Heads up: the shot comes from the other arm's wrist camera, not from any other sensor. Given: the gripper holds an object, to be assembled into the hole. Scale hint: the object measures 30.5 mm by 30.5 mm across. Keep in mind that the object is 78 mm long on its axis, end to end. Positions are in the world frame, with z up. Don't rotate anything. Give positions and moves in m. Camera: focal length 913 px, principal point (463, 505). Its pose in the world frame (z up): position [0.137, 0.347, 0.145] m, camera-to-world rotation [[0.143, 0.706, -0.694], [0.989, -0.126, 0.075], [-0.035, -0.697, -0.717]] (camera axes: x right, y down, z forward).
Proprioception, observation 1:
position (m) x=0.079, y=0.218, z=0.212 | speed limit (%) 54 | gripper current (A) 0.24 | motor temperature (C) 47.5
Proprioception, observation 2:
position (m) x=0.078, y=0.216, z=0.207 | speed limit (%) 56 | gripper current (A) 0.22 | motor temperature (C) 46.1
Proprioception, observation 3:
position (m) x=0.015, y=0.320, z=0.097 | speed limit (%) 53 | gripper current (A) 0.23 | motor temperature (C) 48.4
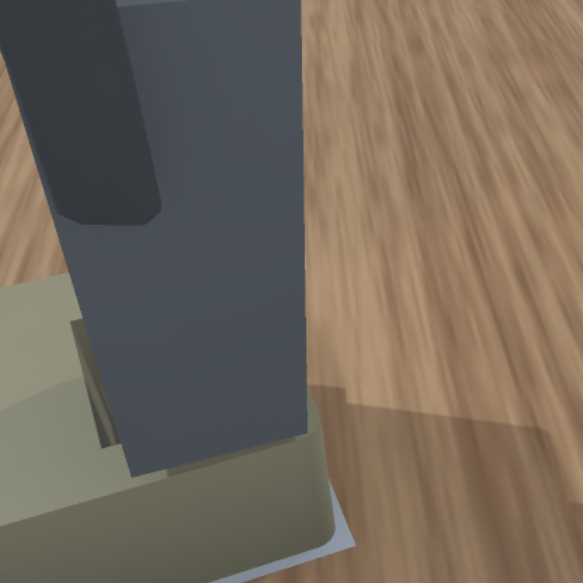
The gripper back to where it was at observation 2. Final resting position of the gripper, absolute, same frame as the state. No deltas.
x=0.078, y=0.216, z=0.207
